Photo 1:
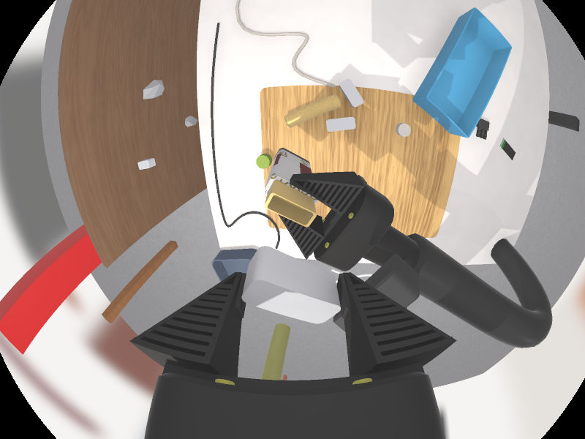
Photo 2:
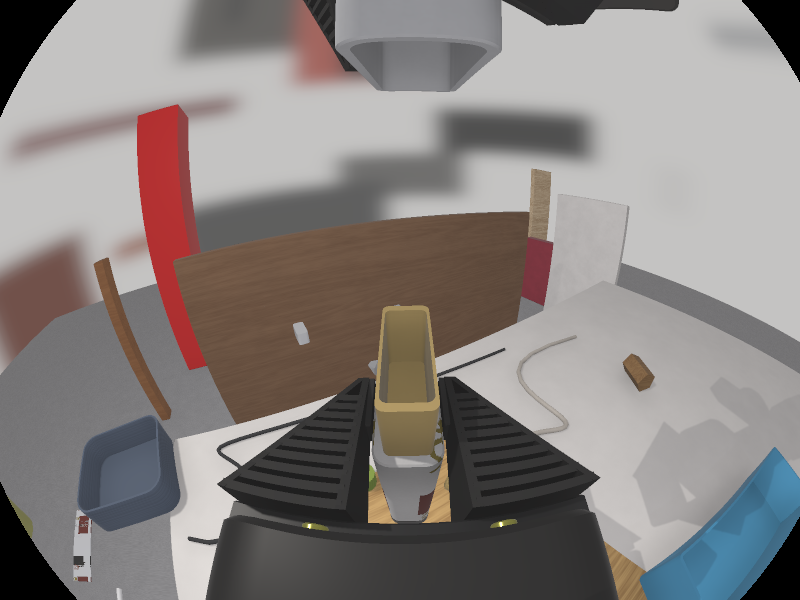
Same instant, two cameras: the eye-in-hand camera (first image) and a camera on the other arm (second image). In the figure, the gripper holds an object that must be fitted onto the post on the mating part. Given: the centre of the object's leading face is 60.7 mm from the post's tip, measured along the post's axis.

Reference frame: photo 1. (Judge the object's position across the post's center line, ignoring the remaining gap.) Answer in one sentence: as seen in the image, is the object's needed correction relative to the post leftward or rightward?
Its needed correction is leftward.
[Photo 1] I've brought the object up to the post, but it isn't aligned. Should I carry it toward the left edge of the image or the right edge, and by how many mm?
The left edge, 2 mm
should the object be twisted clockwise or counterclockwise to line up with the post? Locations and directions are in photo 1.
counterclockwise
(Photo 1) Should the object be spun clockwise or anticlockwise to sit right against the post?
anticlockwise
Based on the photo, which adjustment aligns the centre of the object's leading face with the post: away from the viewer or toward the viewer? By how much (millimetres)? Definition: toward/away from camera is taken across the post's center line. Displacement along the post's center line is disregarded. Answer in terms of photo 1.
Away, 2 mm
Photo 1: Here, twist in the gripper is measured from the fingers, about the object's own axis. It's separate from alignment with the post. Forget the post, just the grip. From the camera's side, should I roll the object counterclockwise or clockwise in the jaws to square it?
counterclockwise
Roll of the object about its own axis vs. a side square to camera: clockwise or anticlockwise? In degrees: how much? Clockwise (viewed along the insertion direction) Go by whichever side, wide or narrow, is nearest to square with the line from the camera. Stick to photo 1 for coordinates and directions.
Clockwise, 31°
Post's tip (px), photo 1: (290, 210)
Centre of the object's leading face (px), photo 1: (292, 272)
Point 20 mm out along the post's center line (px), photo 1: (290, 226)
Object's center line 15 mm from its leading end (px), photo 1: (293, 297)
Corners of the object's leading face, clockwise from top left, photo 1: (261, 242), (337, 275), (317, 294), (246, 267)
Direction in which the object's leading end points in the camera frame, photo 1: [-0.02, -0.54, 0.84]
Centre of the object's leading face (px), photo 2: (417, 74)
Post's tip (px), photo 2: (406, 349)
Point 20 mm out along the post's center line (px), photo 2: (405, 281)
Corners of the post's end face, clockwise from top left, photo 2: (382, 306), (428, 305), (440, 410), (373, 411)
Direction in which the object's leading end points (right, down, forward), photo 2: [0.00, 0.82, 0.57]
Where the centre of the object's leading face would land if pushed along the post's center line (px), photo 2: (415, 351)
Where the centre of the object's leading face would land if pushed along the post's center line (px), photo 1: (293, 208)
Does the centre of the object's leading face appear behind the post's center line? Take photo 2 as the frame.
No
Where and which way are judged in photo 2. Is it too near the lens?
Yes
